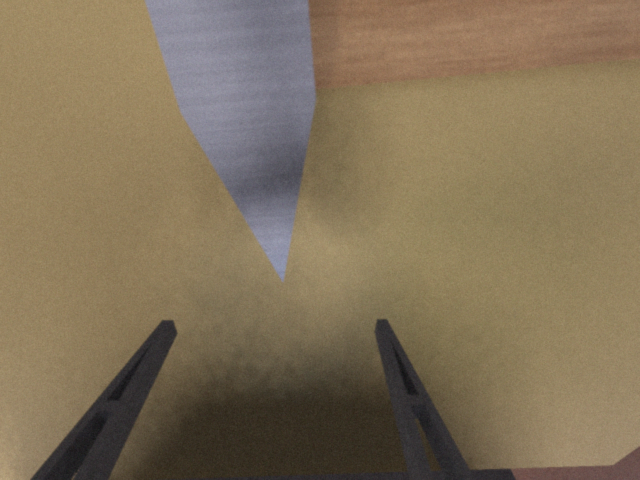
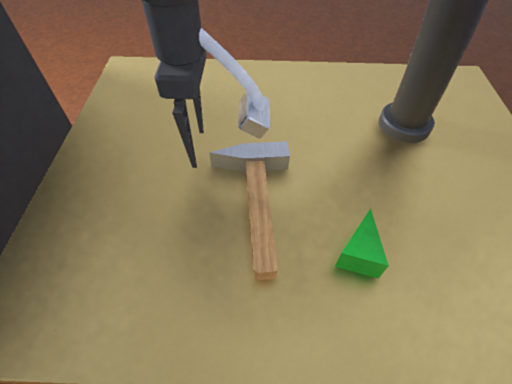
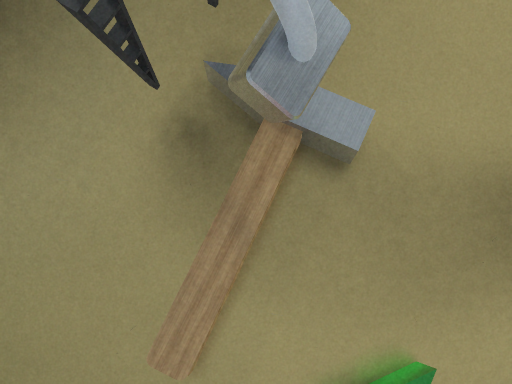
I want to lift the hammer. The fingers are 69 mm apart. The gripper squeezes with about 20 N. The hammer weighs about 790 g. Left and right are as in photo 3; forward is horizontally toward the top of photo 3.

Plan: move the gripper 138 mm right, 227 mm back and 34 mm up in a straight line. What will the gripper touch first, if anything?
Nothing
